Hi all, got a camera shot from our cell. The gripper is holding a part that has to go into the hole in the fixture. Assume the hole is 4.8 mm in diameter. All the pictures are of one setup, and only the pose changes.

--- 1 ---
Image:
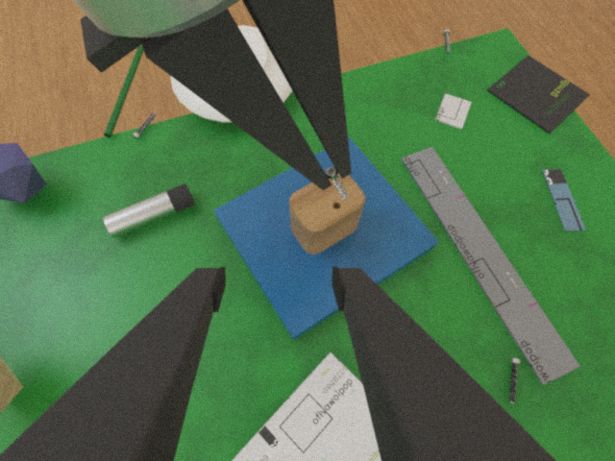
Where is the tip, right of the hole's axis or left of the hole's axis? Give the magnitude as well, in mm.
Right, 4.1 mm
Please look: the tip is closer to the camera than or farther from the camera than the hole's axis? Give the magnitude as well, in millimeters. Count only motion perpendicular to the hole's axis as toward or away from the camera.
Closer, 5.4 mm
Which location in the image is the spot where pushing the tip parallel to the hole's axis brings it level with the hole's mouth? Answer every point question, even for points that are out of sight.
[341, 213]
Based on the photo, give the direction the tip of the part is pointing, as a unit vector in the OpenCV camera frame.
[0.37, 0.41, 0.84]
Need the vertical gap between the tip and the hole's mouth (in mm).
22.0 mm

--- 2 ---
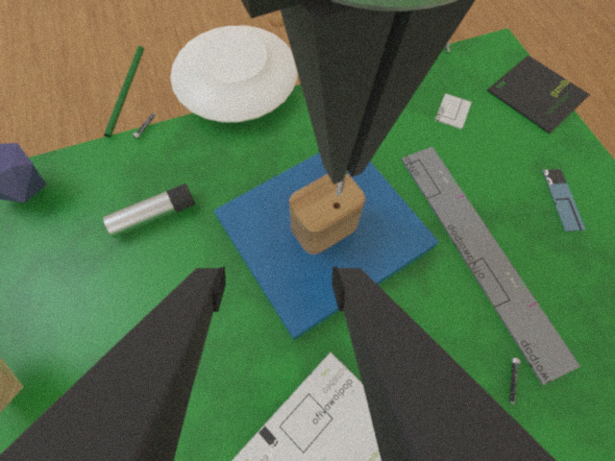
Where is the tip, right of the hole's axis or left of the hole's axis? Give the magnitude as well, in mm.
0.0 mm
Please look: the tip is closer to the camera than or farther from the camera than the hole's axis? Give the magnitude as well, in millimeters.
0.0 mm
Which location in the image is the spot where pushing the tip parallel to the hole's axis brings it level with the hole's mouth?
[337, 205]
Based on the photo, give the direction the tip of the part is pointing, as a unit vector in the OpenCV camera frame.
[0.00, 0.41, 0.91]
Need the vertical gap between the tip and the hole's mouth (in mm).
15.8 mm

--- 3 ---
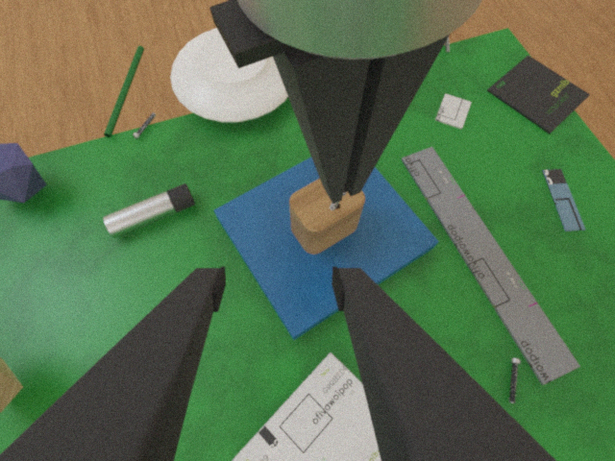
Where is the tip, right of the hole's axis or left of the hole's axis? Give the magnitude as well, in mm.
Left, 2.6 mm
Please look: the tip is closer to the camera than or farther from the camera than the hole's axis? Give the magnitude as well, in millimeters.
Closer, 3.6 mm
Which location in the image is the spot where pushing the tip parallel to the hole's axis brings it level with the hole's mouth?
[332, 209]
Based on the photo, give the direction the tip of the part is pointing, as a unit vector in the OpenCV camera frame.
[-0.14, 0.33, 0.93]
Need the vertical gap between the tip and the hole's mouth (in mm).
2.2 mm

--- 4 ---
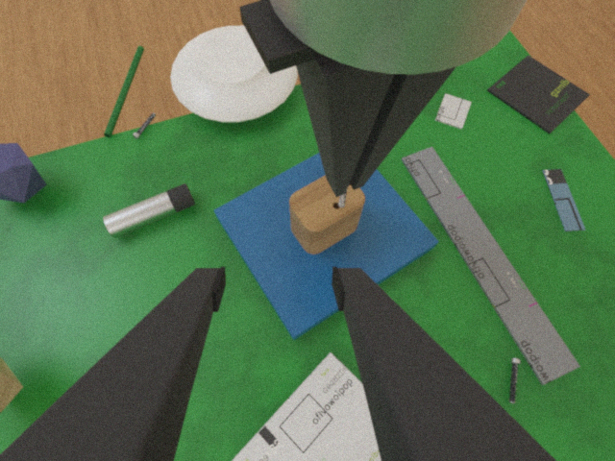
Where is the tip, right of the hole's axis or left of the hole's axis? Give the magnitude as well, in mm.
Right, 3.0 mm
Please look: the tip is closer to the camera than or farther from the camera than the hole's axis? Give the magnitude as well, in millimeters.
Closer, 0.4 mm
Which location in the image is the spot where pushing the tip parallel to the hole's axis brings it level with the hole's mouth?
[341, 206]
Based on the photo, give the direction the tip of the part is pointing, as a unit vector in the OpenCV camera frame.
[0.02, 0.45, 0.89]
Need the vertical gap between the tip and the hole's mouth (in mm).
1.8 mm

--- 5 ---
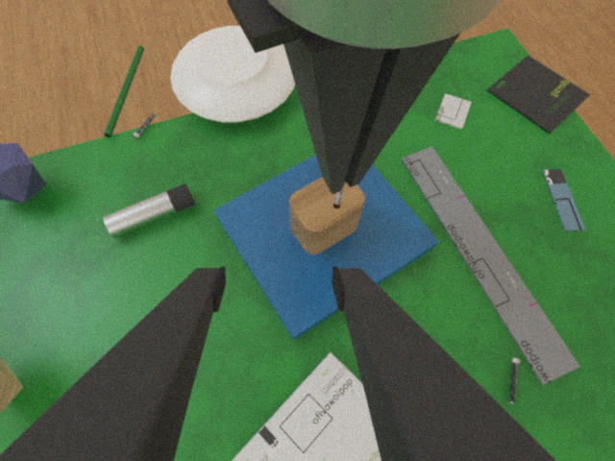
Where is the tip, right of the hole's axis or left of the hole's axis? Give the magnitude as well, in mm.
Left, 0.1 mm
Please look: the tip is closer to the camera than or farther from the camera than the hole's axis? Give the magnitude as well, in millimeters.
Closer, 0.1 mm
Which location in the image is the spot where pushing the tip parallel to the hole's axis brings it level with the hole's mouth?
[336, 205]
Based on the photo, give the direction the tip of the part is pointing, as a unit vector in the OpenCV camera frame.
[0.00, 0.41, 0.91]
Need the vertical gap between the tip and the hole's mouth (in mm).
4.9 mm

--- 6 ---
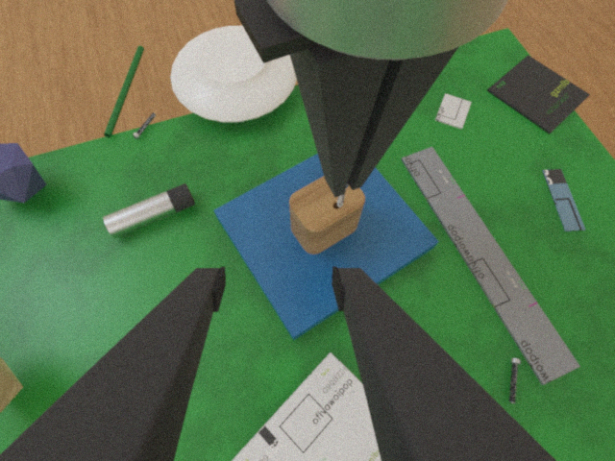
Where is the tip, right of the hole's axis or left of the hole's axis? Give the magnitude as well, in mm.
Right, 1.8 mm
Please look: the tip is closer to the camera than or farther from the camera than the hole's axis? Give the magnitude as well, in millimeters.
Farther, 0.5 mm
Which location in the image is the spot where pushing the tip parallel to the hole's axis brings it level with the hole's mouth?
[339, 205]
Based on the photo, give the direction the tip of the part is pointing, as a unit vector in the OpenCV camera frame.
[0.00, 0.41, 0.91]
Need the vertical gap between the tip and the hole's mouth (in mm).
1.0 mm

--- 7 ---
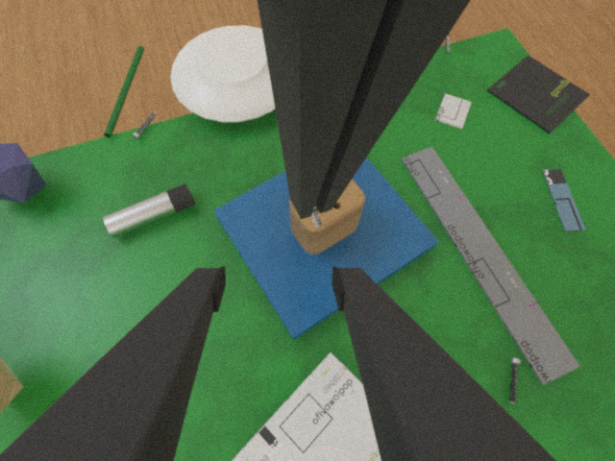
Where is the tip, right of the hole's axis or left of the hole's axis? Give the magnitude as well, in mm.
Left, 9.8 mm
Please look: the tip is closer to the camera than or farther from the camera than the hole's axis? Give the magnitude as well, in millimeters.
Closer, 26.1 mm
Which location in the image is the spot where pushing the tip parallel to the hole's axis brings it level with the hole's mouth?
[316, 240]
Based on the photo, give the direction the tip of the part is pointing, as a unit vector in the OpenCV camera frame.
[0.15, 0.35, 0.92]
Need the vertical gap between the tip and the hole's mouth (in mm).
23.0 mm

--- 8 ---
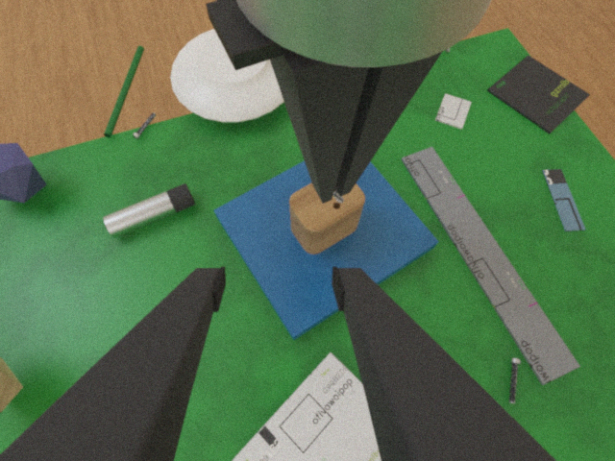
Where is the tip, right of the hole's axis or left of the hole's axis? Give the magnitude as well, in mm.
Right, 1.9 mm
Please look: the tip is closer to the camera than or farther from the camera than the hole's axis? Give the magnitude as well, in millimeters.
Farther, 1.2 mm
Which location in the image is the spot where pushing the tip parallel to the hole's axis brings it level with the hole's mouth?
[340, 204]
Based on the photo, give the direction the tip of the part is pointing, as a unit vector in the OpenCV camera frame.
[0.28, 0.16, 0.95]
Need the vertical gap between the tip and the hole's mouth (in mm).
5.0 mm
